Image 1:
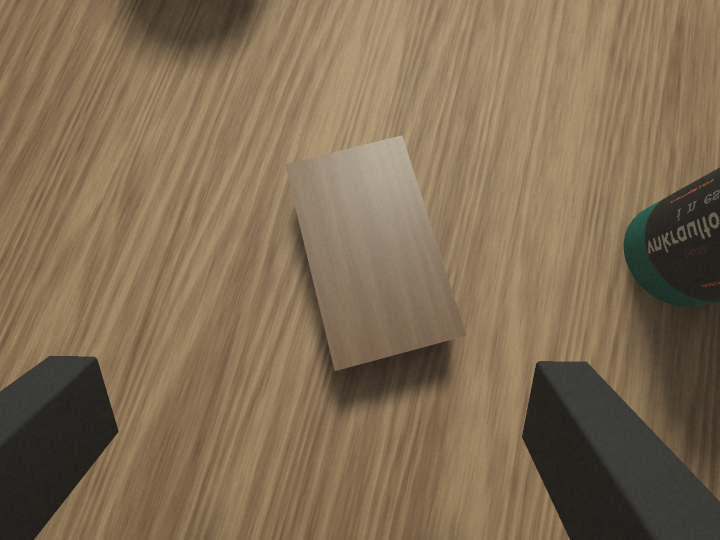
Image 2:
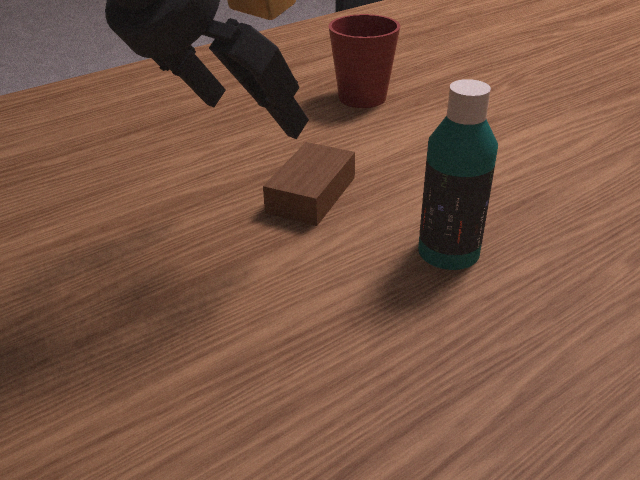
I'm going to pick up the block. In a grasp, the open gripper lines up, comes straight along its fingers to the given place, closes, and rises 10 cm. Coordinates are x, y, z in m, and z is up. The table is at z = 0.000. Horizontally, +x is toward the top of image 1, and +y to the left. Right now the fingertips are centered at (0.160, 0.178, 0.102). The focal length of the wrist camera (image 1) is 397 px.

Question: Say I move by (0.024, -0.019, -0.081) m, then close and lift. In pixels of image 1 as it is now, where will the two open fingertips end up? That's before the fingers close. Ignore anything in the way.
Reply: (288, 319) and (490, 321)

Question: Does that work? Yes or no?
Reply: Yes
